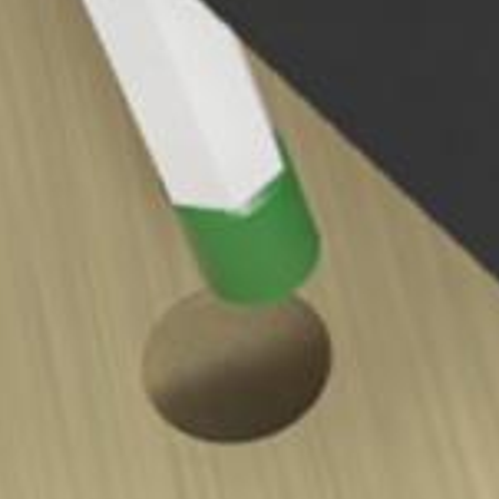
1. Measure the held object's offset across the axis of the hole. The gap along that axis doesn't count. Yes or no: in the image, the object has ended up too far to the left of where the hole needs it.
No
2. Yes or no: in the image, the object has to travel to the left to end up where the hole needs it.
Yes
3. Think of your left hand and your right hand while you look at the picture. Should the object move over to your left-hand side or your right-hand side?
It should move over to the left-hand side.
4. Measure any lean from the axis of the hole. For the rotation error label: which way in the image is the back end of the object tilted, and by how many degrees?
Left, 6.0°
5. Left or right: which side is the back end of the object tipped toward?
Left
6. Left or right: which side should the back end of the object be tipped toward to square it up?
Right
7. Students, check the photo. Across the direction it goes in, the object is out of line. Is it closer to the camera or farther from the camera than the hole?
Farther
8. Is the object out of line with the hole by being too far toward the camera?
No
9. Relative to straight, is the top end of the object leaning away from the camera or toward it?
It leans 4.9 degrees away from the camera.
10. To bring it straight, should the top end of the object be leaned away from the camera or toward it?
Lean it 4.9 degrees toward the camera.
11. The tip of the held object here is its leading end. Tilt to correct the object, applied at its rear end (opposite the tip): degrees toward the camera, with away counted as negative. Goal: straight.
4.9°
